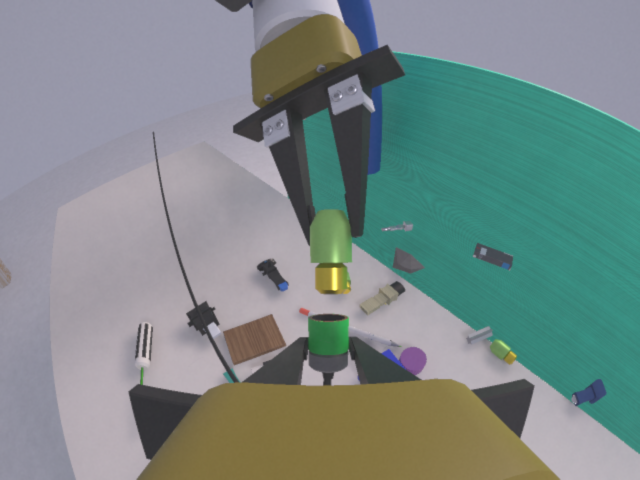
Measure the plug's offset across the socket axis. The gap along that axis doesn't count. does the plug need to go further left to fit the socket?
yes
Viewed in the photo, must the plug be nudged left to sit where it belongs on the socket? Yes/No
Yes
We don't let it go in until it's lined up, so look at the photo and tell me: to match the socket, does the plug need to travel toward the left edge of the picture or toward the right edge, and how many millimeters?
Toward the left edge, 1.3 mm
